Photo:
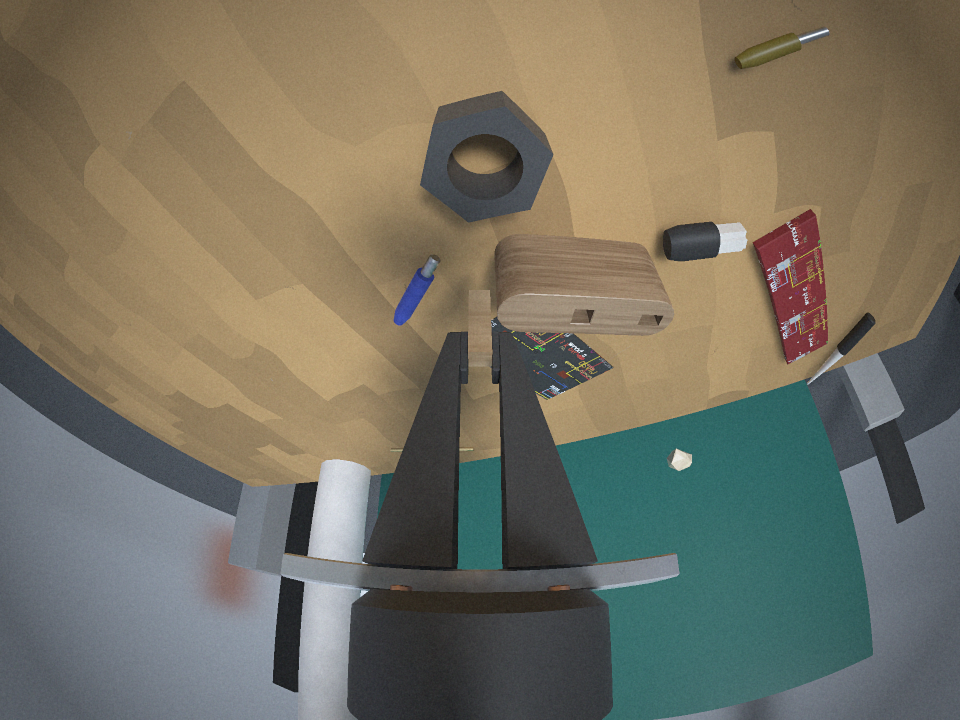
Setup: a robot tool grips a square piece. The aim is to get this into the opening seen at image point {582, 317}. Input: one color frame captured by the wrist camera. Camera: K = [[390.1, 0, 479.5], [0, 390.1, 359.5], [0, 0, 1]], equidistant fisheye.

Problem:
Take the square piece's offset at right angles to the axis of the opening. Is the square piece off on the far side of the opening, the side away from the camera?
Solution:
No
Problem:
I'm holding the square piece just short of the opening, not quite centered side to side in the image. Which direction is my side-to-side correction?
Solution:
Rightward.
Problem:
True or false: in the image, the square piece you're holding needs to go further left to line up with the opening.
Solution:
False
